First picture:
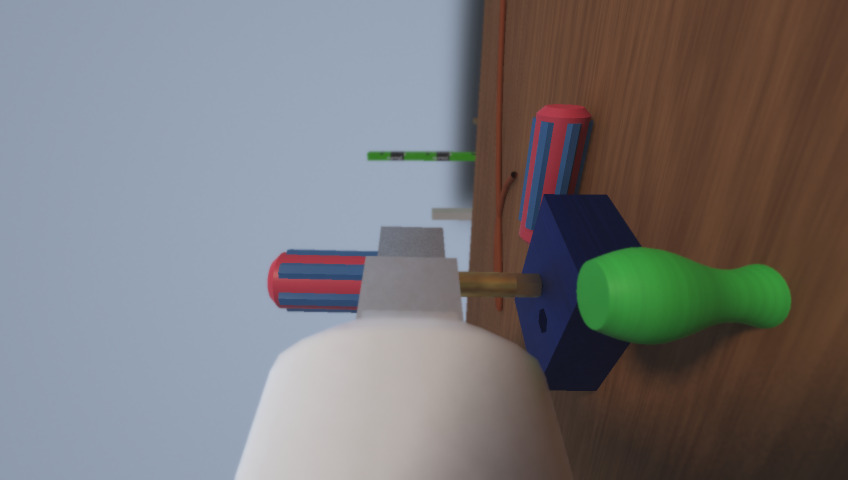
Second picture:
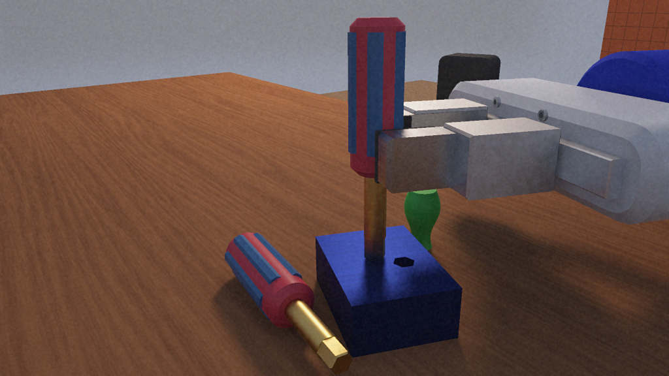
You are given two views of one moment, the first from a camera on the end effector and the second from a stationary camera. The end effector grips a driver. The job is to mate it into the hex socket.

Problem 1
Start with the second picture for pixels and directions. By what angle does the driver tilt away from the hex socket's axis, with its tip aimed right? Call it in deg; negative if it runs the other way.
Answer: 0

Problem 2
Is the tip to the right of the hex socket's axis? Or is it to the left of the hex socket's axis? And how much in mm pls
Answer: left, 12.7 mm

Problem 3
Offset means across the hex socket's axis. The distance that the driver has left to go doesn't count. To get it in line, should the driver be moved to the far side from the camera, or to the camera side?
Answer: To the camera side, 2.8 mm.

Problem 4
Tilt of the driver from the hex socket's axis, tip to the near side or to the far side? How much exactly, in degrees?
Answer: near side, 2°

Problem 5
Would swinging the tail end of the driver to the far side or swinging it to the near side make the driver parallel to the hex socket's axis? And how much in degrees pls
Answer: near side, 2°

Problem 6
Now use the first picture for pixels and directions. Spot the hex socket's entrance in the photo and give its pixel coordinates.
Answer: (542, 320)

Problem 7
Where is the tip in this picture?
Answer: (539, 285)

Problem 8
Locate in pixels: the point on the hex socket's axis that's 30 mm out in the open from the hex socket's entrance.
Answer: (461, 320)

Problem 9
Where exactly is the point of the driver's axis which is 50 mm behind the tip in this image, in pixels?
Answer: (408, 282)

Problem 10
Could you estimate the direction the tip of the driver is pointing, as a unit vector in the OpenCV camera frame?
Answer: [1.00, 0.02, 0.01]

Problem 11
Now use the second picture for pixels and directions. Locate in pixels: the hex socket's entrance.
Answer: (403, 261)

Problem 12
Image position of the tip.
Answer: (374, 257)

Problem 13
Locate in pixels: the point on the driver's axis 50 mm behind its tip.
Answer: (375, 146)

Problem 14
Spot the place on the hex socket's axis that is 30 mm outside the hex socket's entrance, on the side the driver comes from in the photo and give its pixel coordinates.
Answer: (406, 197)

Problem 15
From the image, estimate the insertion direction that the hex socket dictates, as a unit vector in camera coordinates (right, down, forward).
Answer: [0.01, 0.94, 0.35]

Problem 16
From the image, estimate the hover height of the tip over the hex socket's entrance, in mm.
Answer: 0.3 mm

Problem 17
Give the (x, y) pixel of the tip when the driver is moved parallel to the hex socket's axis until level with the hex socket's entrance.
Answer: (374, 257)

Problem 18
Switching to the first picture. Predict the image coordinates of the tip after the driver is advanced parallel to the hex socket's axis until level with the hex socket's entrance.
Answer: (540, 285)

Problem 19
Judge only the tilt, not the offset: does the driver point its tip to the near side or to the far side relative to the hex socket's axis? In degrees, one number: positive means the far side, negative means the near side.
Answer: 2
